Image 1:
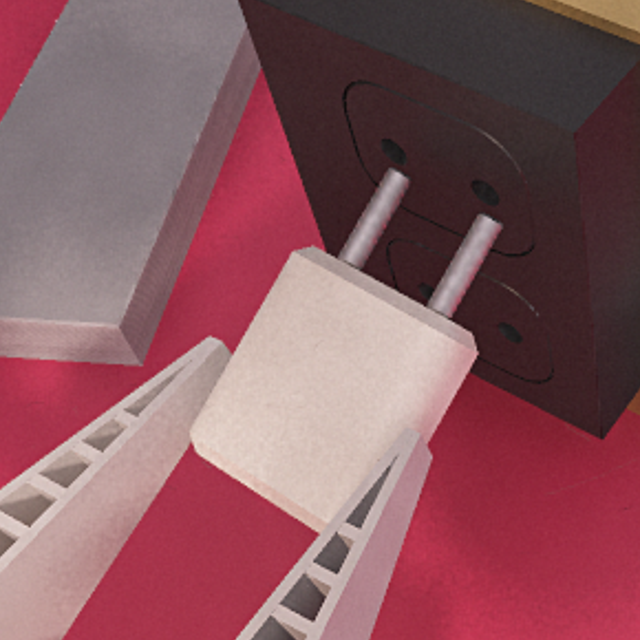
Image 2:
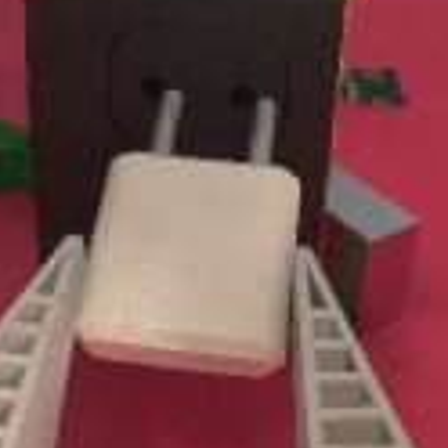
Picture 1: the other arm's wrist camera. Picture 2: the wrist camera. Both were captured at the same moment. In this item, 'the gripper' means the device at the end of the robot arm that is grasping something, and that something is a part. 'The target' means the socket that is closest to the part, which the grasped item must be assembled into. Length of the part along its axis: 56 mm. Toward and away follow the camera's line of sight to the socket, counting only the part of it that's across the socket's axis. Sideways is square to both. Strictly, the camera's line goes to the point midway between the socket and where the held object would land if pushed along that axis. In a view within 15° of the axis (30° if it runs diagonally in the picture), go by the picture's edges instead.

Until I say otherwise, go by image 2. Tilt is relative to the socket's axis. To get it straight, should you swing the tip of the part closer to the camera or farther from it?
farther

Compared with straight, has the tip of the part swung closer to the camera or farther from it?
closer

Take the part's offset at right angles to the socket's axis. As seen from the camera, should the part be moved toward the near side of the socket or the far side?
far

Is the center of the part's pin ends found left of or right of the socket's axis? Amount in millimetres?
4.7 mm right

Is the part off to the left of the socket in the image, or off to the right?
It's off to the right.

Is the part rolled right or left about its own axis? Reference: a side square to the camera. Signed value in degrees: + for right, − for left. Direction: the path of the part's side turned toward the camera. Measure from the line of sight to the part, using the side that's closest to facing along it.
-8
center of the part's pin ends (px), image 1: (446, 194)
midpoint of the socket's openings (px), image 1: (438, 172)
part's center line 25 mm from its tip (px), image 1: (369, 328)
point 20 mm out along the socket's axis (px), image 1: (364, 251)
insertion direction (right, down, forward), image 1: [0.52, -0.70, 0.49]
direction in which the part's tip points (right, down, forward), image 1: [0.48, -0.87, 0.06]
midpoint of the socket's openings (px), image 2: (196, 93)
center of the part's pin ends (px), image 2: (219, 99)
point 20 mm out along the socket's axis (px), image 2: (184, 138)
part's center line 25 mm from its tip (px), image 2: (201, 204)
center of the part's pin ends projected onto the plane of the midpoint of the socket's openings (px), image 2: (221, 90)
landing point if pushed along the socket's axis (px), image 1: (462, 177)

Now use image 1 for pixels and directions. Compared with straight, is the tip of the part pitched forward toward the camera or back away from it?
The tip is pitched forward toward the camera.

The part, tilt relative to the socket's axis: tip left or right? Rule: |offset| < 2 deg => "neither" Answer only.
left

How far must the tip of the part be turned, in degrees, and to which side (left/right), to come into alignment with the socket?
13 degrees, right
